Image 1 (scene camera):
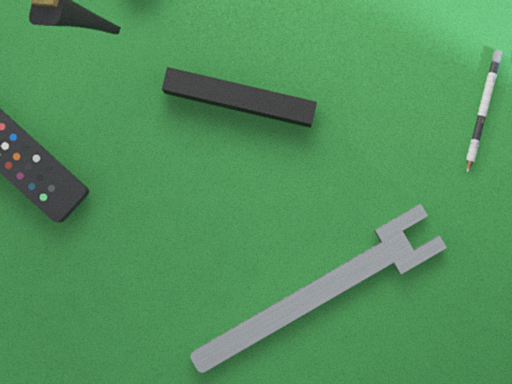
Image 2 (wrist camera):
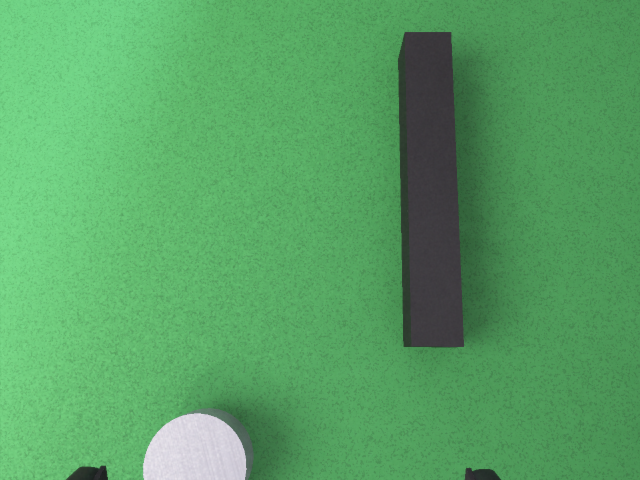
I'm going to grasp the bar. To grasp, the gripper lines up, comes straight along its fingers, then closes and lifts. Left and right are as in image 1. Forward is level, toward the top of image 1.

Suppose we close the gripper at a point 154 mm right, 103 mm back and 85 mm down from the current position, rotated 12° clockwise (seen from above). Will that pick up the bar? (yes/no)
no
